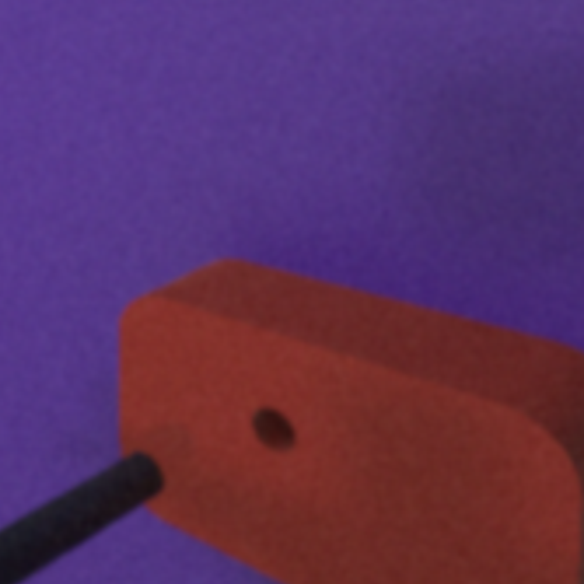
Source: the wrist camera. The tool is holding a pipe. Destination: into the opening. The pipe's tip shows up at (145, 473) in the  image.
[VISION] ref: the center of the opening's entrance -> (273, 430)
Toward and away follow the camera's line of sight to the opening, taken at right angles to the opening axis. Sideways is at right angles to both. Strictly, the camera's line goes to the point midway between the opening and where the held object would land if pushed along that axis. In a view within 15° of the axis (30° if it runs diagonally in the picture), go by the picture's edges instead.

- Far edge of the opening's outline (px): (259, 440)
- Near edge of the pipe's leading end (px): (157, 464)
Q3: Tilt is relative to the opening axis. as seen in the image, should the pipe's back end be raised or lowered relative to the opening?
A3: it should be lowered.
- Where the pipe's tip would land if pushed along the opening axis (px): (211, 427)
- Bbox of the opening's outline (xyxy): [252, 407, 296, 453]
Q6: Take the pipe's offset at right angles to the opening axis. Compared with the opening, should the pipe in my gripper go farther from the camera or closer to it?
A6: It should go closer to the camera.
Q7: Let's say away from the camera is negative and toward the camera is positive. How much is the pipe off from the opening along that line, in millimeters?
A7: -11 mm
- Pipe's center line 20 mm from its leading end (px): (70, 518)
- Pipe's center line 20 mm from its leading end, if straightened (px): (71, 524)
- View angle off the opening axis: 37°
